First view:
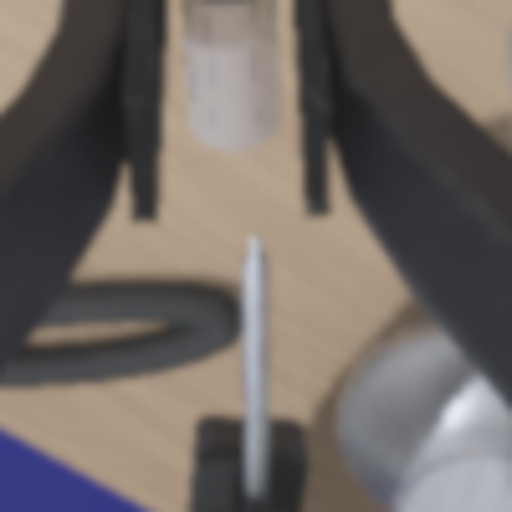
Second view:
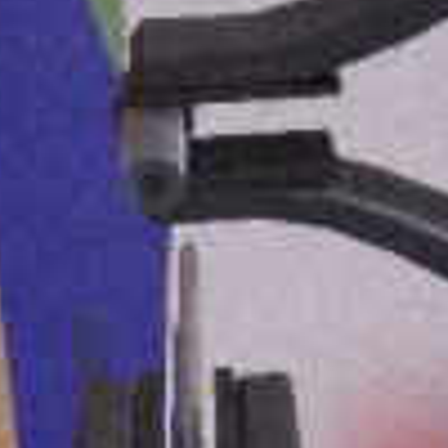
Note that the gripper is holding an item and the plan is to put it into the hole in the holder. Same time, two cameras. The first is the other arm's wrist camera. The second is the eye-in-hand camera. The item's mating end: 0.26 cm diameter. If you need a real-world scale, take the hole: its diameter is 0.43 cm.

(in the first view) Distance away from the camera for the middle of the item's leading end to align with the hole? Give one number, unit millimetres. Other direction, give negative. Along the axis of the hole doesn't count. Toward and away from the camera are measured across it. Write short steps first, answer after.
The first view: leading end at (256, 235), hole at (235, 120)
The second view: leading end at (188, 238), hole at (152, 186)
Let g be the gap along the axis, d the offset away from the first view's camera, and s the offset to the right in the first view
s ≈ 1.5 mm
In the first view it looks 11.1 mm out along the axis: 0.75 g - 0.66 d = 11.1
In the second view it looks 4.8 mm across the axis (right is positive): -1.0 d + 0.06 s = 4.8
Solving: g = 10.7 mm, d = -4.7 mm
Final answer: 4.7
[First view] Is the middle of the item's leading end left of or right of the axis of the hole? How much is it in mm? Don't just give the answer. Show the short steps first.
Leading end at (256, 235), hole at (235, 120)
Gap along the axis ≈ 10.5 mm
Pushed straight in, it lands at (252, 153)
Its miss has a component of 15.8 px right
Scale that way ≈ 10.46 px/mm
Offset = 15.8 / 10.46 = 1.5 mm
Final answer: 1.5 mm right
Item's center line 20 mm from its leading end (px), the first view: (257, 376)
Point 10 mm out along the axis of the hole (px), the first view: (239, 197)
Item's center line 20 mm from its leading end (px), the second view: (189, 326)
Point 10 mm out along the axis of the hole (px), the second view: (151, 226)
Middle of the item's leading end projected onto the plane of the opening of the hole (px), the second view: (188, 195)
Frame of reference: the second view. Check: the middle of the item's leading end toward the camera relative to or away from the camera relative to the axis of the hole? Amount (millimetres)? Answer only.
1.3 mm away
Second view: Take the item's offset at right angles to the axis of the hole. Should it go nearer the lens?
Yes
